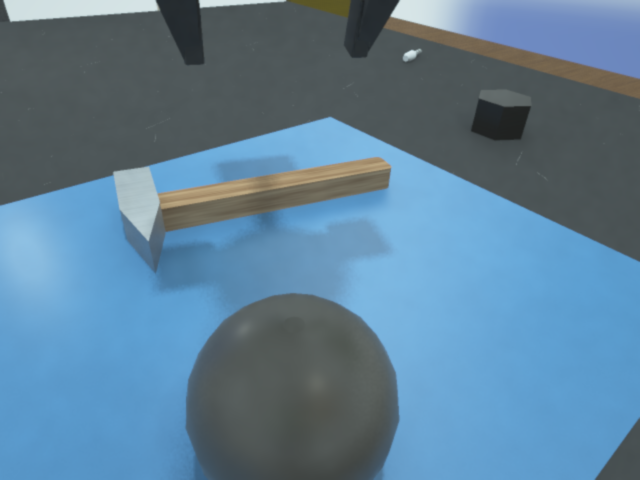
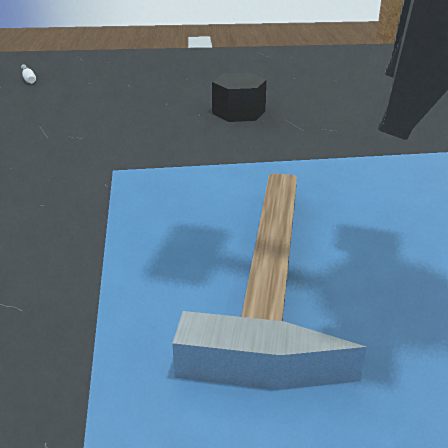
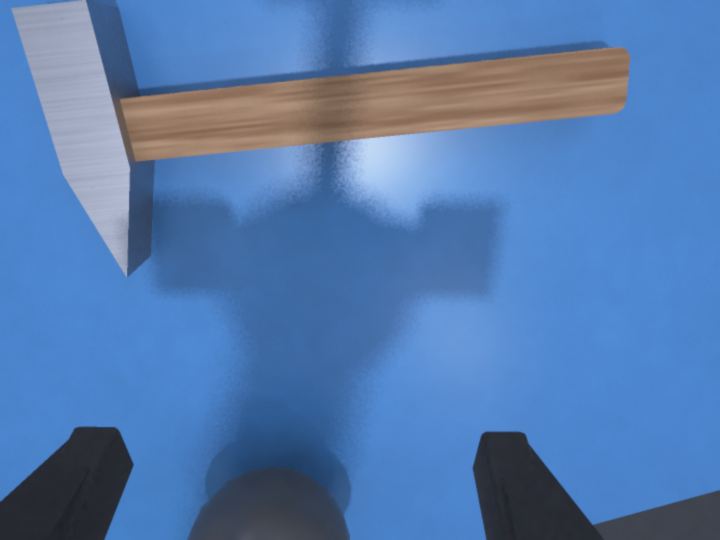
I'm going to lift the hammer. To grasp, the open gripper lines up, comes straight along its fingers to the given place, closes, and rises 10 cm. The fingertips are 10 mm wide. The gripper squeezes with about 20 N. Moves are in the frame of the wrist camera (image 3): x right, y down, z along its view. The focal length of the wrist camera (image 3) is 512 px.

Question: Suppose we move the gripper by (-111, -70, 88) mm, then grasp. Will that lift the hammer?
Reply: No

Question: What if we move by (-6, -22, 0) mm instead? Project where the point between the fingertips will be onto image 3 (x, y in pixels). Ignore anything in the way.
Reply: (274, 337)

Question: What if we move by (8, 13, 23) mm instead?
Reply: (346, 470)

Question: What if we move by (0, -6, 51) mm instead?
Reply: (321, 370)

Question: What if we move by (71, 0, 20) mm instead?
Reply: (609, 419)
